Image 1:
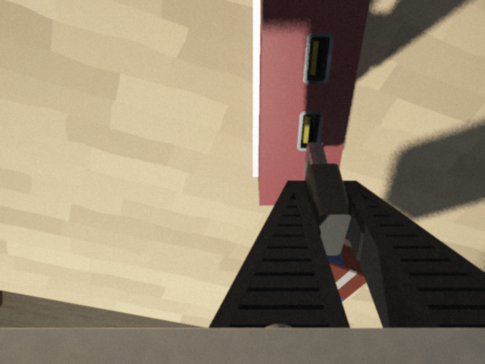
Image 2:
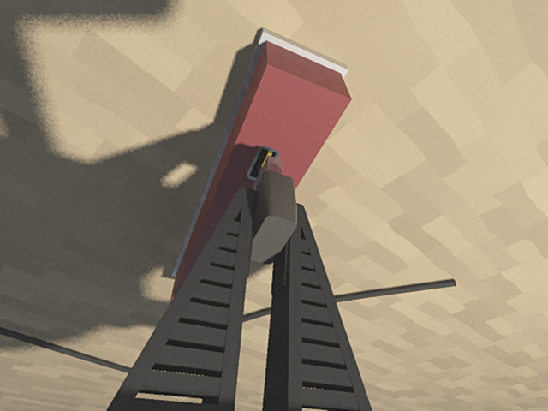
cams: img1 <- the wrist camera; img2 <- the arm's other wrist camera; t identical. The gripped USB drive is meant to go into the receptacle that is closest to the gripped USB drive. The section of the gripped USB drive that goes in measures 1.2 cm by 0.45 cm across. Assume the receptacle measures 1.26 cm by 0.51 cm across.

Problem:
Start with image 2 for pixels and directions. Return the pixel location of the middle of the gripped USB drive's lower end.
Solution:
[267, 172]
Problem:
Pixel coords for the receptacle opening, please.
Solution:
[262, 164]
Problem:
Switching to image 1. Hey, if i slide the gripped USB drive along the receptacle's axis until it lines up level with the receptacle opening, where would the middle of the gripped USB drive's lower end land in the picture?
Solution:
[308, 141]
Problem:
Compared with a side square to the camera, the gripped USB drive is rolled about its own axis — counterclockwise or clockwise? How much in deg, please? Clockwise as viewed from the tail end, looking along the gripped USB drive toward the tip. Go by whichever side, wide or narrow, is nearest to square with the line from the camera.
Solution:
clockwise, 16 deg
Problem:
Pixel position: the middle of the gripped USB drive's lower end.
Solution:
[312, 157]
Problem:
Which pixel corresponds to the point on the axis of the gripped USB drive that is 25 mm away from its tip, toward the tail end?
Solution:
[326, 222]
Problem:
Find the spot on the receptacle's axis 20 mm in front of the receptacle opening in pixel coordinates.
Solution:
[319, 172]
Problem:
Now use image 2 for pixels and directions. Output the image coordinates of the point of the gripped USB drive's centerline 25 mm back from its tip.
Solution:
[269, 228]
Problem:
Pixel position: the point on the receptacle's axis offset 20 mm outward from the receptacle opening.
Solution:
[262, 206]
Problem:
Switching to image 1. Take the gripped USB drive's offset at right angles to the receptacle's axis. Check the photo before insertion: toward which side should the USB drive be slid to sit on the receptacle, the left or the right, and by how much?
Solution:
The right, 1.0 mm
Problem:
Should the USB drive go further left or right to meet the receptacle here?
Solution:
right
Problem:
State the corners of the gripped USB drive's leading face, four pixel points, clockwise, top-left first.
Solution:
[307, 142], [322, 141], [317, 172], [302, 172]
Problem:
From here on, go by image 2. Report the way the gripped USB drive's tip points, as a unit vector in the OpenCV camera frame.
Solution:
[-0.04, -0.65, 0.76]
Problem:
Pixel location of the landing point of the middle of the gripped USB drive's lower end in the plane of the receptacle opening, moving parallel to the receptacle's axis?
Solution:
[266, 156]
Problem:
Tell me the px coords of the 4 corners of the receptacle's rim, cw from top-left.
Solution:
[262, 147], [276, 152], [262, 180], [248, 175]
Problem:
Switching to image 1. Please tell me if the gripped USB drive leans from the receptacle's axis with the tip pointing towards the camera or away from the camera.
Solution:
towards
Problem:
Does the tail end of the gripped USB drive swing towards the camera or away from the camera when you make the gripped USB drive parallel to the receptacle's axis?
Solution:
towards
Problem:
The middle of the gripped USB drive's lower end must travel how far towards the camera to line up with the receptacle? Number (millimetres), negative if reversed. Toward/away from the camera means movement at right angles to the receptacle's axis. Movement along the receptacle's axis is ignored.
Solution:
3.6
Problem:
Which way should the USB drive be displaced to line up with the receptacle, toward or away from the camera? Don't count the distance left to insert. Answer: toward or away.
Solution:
toward
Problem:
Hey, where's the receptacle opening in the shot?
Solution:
[309, 131]
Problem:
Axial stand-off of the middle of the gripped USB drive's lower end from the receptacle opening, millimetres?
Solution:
8.4 mm
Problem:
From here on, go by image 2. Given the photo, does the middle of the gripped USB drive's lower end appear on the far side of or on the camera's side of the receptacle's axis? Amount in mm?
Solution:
camera's side, 3.4 mm
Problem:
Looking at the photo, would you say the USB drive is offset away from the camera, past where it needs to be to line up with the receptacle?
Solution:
No
